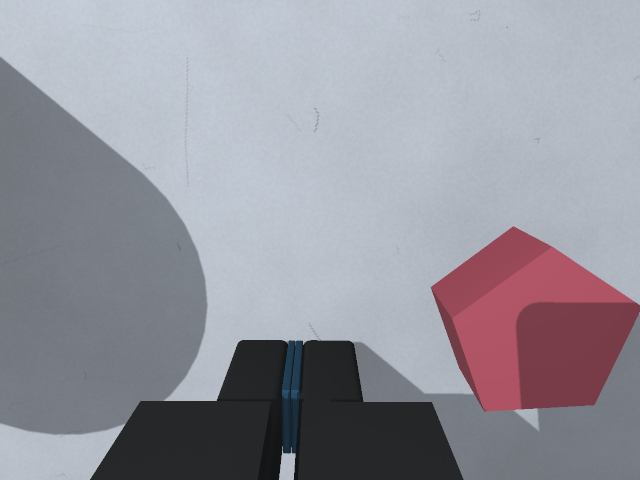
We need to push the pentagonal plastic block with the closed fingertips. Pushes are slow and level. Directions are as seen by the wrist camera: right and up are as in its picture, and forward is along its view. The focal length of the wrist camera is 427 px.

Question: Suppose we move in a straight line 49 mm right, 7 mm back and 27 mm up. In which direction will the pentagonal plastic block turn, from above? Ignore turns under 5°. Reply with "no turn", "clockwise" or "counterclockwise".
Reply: clockwise

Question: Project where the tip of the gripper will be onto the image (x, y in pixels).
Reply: (496, 263)

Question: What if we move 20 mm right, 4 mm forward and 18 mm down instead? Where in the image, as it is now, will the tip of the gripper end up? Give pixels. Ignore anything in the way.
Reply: (373, 429)

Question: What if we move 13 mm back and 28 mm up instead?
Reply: (292, 259)

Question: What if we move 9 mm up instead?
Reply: (296, 332)
